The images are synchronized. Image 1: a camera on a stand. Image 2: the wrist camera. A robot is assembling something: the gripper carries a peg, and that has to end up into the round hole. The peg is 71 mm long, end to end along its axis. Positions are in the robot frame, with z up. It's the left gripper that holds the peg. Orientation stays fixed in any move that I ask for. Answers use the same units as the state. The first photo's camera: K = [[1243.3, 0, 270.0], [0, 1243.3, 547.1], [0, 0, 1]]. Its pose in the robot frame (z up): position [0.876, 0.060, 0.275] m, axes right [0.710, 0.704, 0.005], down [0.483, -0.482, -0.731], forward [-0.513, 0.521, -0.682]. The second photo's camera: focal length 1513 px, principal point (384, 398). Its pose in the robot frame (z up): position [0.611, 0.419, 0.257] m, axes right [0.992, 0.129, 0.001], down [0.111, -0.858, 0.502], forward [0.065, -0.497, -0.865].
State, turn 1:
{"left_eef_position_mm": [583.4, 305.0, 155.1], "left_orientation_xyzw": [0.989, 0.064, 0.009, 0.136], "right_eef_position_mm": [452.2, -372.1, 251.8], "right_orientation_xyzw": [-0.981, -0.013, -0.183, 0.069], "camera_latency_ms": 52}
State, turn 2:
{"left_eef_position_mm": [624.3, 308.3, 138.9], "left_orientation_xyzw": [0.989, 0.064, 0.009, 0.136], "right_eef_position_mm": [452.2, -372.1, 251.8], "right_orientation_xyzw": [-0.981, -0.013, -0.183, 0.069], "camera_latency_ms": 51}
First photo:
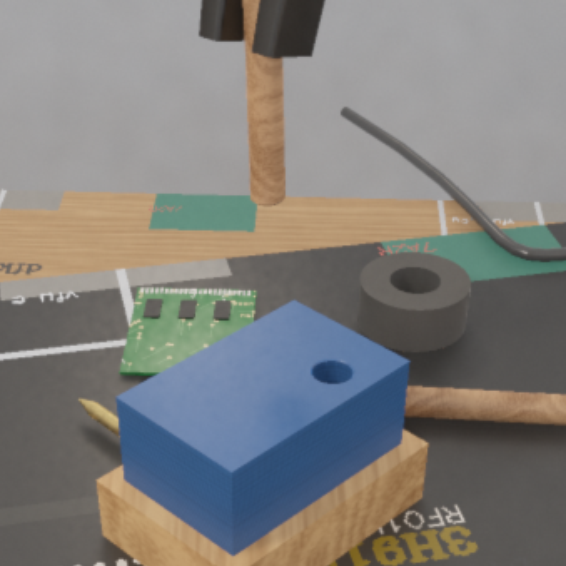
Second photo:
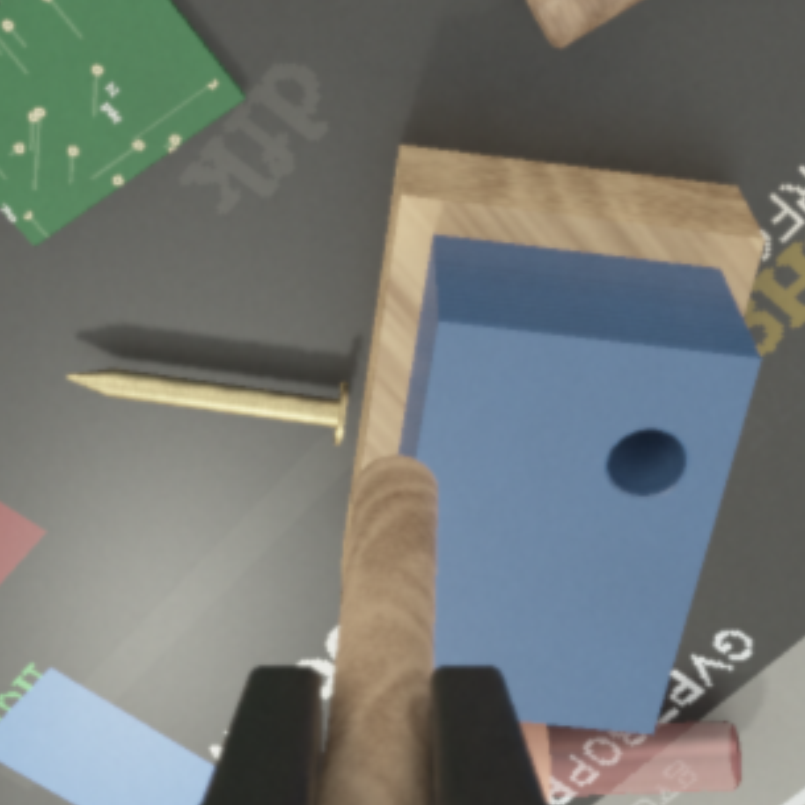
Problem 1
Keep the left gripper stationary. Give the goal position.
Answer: [624.3, 308.3, 138.9]

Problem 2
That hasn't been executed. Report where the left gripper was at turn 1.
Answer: [583.4, 305.0, 155.1]

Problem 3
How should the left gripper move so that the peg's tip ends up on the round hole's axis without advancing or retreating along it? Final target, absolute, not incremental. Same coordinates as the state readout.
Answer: [666.4, 294.0, 138.9]
